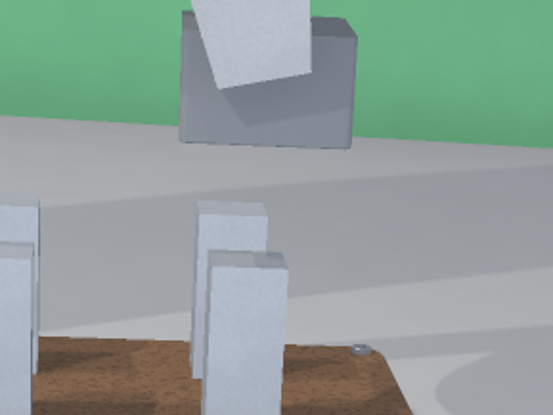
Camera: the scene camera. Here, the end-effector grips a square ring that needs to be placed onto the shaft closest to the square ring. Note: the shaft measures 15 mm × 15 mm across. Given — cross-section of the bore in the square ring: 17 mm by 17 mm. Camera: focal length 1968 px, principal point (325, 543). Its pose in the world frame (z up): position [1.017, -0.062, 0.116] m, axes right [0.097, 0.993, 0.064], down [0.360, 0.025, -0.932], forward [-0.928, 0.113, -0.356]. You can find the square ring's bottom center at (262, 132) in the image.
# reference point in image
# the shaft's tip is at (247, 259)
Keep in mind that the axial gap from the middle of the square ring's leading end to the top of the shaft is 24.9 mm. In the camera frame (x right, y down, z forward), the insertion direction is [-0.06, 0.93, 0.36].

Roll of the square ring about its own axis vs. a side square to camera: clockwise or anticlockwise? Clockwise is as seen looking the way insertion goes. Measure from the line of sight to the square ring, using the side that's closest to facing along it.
anticlockwise

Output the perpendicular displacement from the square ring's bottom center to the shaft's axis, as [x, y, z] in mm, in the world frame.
[1.9, -1.8, 0.0]

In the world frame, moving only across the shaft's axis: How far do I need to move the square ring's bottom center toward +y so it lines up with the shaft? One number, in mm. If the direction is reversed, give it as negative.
-1.8

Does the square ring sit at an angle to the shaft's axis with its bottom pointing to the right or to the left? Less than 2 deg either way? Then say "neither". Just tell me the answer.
neither

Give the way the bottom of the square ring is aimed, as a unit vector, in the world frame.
[0.00, 0.01, -1.00]
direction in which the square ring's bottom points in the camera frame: [-0.05, 0.93, 0.36]
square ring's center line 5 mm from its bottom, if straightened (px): (263, 106)
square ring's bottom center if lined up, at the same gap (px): (254, 133)
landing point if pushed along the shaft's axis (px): (255, 257)
